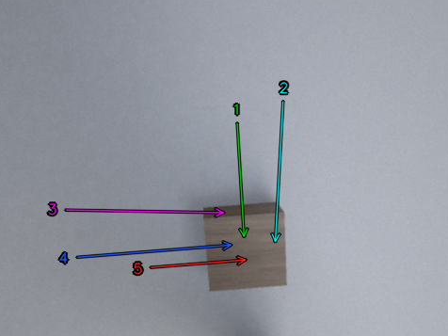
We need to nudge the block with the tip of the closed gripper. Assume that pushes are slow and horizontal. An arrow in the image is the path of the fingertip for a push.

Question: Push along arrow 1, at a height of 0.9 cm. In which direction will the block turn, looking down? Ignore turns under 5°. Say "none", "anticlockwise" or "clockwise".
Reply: none

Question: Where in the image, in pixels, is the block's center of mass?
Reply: [244, 245]

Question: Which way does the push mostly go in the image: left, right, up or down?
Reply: down

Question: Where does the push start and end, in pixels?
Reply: From [237, 123] to [244, 236]
